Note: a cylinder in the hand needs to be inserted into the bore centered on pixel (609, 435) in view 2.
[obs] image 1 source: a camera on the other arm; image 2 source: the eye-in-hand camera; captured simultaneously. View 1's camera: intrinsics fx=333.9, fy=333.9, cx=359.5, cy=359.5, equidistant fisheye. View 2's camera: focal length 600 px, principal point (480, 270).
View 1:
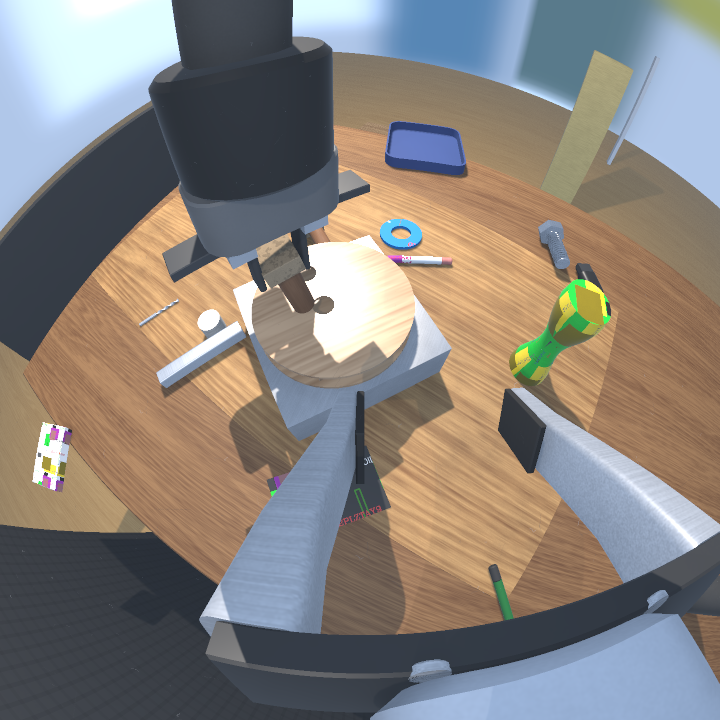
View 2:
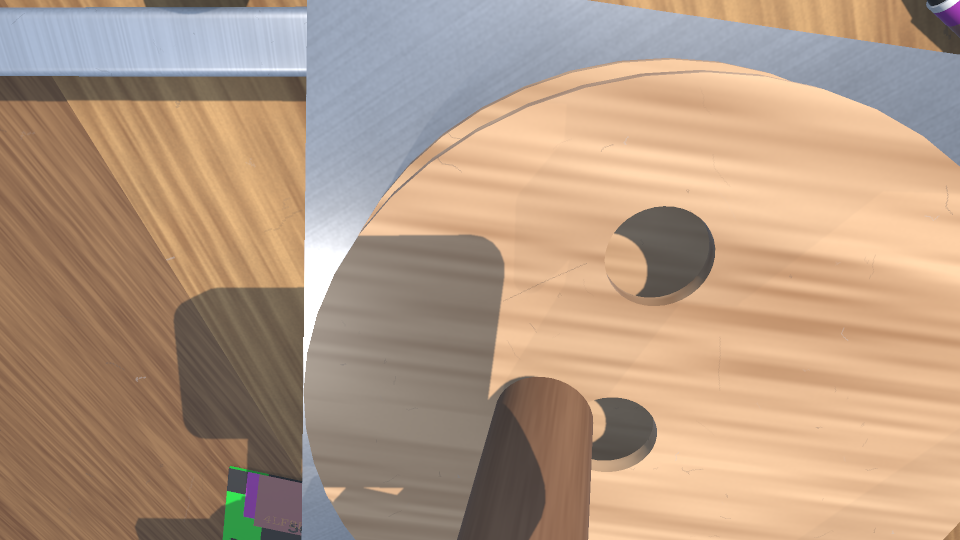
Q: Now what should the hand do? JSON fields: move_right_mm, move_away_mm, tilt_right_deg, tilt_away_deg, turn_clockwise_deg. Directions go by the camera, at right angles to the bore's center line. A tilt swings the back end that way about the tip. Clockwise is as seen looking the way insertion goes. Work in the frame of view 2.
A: {"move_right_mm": 10.4, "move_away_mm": 9.0, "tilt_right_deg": 9, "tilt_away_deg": 3, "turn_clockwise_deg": 0}
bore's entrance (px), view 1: (323, 304)
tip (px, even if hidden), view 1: (304, 304)
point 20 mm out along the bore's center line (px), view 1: (320, 288)
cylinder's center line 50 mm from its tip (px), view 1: (281, 264)
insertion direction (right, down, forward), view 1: [0.00, 0.42, 0.91]
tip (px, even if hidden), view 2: (544, 413)
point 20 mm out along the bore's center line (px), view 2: (630, 527)
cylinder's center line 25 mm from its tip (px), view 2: (524, 529)
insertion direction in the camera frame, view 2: [0.04, -0.42, 0.91]
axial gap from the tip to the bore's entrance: 3 mm
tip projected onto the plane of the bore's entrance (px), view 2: (543, 403)
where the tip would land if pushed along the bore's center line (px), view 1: (304, 306)
